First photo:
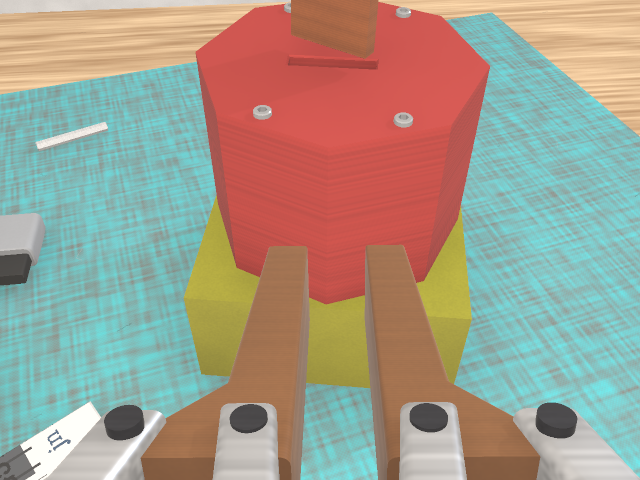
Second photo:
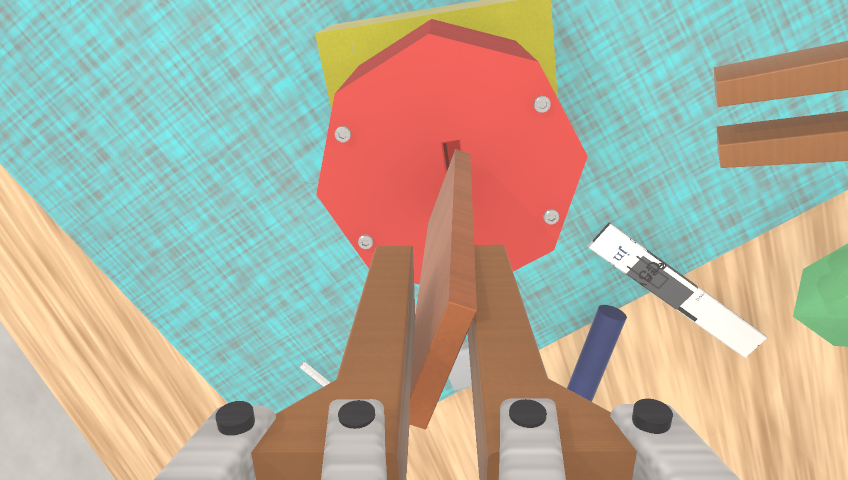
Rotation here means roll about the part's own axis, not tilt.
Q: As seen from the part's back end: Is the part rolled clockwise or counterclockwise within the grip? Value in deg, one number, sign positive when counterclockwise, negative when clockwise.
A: -20
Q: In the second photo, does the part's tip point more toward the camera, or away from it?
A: Away
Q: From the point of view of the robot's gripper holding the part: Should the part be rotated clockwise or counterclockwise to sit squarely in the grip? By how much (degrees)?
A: Counterclockwise, 20°
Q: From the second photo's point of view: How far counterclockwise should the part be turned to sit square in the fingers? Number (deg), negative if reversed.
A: +20
